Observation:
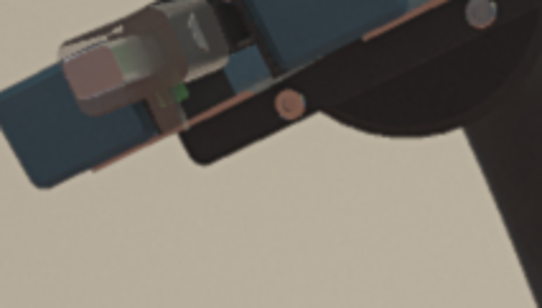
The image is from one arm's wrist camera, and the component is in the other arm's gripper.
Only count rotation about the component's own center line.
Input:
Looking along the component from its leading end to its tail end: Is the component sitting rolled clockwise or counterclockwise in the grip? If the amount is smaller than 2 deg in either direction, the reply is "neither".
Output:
Clockwise
